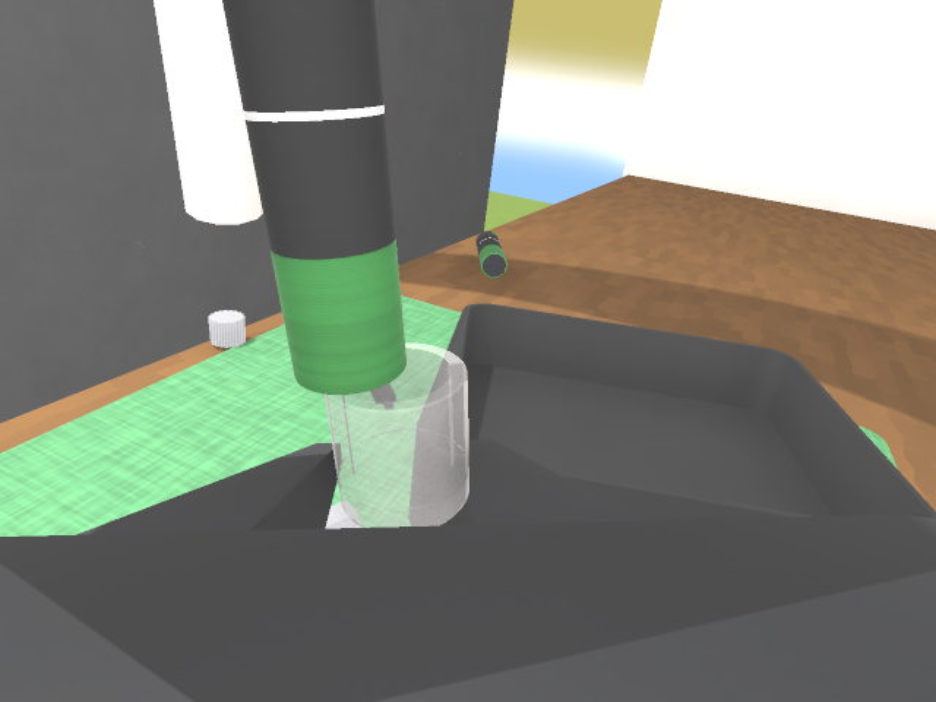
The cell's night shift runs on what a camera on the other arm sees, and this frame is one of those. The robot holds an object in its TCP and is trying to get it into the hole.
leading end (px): (351,367)
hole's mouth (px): (395,372)
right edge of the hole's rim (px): (450,366)
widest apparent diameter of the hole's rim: 111 px
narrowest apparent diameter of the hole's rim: 53 px
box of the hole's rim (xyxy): [339, 348, 450, 401]
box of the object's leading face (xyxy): [295, 343, 406, 396]
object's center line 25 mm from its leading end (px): (333,238)
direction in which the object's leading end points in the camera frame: [0.03, 0.89, 0.45]
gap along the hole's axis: 3.0 mm
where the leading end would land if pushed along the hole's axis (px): (353,381)
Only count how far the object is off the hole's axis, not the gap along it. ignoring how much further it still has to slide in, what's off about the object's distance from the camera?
it's too close
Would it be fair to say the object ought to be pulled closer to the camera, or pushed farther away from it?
pushed
